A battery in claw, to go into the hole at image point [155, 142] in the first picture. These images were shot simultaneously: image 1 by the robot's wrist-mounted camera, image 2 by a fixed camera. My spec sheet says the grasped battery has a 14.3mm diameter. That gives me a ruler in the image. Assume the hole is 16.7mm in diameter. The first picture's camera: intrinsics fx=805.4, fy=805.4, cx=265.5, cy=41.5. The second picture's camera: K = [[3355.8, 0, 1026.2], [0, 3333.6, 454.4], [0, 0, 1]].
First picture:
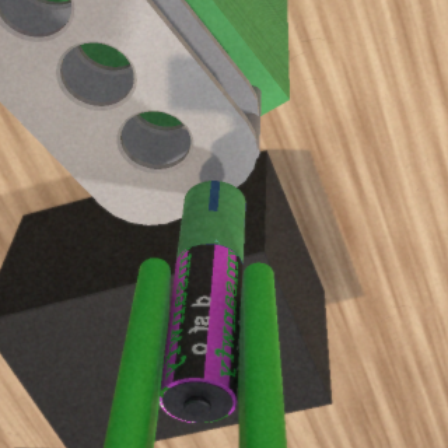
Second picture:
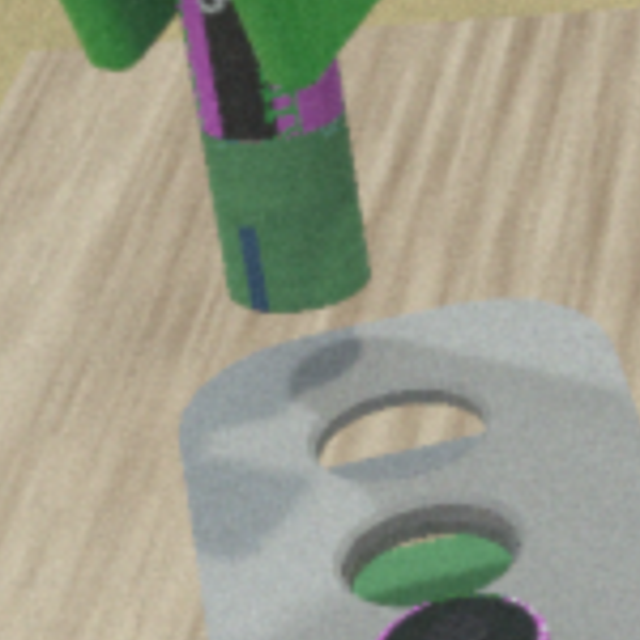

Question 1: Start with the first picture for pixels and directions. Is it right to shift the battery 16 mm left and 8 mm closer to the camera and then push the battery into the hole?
Not yet. Tilt the battery's rear end 6° closer to the camera, pivoting on its tip. Then make that move, and push it straight in.
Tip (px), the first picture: (215, 201)
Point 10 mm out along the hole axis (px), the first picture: (149, 168)
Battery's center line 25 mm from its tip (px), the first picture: (207, 289)
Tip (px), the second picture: (300, 285)
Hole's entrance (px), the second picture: (399, 429)
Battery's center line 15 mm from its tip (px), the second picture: (278, 149)
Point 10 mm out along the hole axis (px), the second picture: (380, 344)
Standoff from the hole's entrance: 9 mm
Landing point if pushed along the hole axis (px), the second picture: (317, 359)
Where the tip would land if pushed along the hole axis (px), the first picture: (217, 178)
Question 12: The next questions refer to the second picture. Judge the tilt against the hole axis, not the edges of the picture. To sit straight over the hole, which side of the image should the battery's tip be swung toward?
Right
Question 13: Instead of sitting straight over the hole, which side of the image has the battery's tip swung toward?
Left
